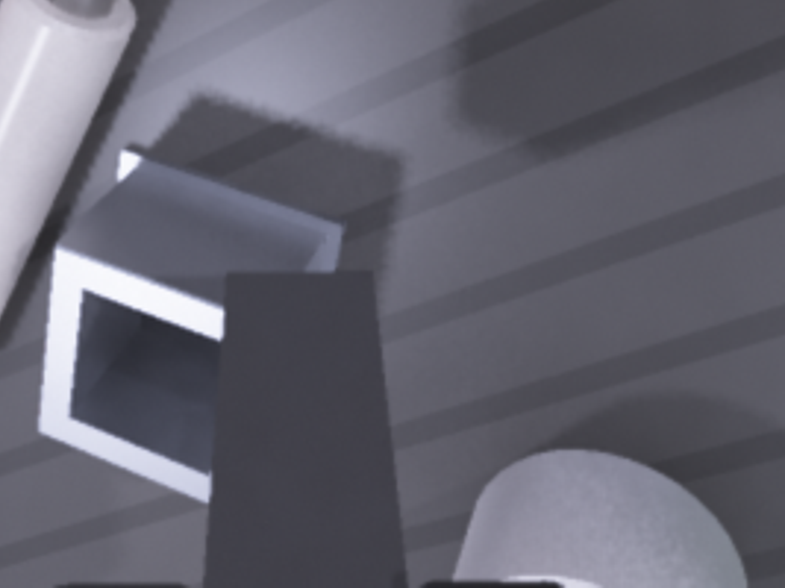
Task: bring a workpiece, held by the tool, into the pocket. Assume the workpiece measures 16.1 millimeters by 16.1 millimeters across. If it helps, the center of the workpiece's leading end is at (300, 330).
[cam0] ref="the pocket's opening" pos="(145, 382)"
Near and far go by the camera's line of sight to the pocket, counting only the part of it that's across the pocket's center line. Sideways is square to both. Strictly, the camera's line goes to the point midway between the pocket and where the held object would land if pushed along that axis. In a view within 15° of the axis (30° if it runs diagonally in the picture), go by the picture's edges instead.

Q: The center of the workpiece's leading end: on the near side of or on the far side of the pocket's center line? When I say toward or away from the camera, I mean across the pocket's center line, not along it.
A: Near side

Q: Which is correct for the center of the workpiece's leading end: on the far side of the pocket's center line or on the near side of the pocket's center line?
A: Near side

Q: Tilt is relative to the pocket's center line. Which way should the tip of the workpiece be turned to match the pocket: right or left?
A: Right

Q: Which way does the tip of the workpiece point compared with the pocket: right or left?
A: Left

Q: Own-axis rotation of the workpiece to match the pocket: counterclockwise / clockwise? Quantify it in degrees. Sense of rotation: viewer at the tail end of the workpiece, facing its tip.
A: 9 degrees clockwise

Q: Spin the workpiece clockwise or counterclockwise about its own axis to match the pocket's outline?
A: Clockwise
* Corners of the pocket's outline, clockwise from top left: (81, 287), (230, 343), (210, 477), (68, 417)
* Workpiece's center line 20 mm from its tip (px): (303, 464)
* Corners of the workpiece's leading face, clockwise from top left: (231, 273), (367, 271), (367, 385), (235, 386)
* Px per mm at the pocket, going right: 7.8
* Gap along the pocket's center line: 9 mm
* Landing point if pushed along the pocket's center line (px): (326, 286)
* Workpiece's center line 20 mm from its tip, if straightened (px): (230, 448)
